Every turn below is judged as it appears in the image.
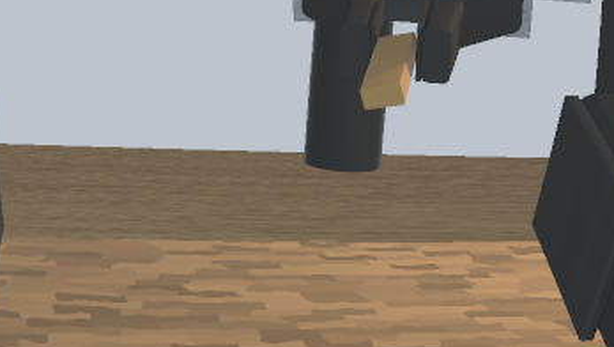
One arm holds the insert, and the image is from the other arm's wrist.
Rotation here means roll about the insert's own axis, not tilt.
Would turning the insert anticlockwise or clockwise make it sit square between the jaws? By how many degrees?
clockwise, 14°
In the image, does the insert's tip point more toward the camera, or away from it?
toward
